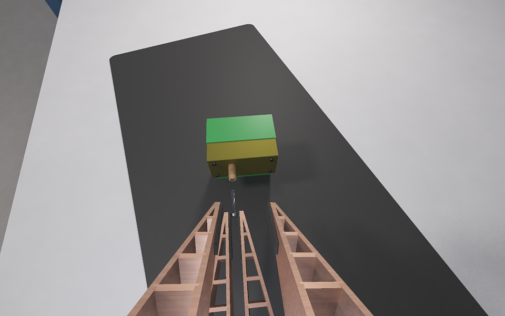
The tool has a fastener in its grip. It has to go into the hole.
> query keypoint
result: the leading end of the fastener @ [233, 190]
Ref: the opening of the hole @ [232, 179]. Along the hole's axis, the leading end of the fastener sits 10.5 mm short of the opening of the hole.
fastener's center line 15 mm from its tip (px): [234, 208]
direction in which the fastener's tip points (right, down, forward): [-0.08, -0.91, 0.41]
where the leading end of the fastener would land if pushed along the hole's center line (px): [232, 179]
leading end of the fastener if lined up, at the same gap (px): [233, 191]
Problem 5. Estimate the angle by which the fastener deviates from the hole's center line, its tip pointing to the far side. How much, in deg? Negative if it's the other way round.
-7
